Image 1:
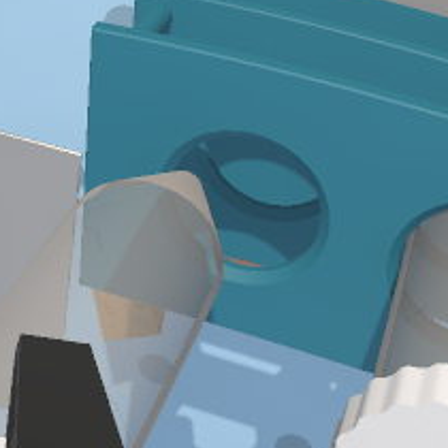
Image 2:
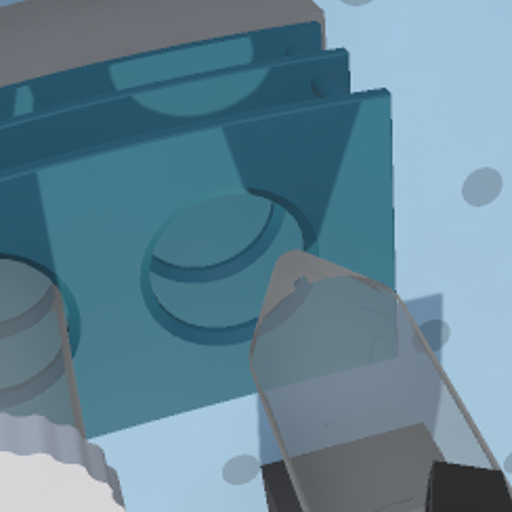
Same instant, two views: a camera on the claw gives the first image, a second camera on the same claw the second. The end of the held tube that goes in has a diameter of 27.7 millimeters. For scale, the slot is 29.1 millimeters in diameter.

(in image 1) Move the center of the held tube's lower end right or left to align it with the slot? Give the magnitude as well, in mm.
Right, 11.4 mm
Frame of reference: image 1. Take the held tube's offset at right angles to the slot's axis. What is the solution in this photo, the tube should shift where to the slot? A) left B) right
B
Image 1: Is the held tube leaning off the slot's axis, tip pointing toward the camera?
No
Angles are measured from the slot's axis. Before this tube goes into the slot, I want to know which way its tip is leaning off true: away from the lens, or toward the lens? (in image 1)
Away from the lens
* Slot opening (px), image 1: [241, 210]
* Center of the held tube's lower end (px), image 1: [184, 187]
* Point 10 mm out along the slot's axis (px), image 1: [227, 239]
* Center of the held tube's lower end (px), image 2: [293, 265]
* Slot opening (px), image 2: [231, 270]
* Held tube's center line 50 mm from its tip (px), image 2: [379, 447]
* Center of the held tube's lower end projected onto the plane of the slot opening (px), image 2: [292, 265]
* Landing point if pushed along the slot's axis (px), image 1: [184, 186]
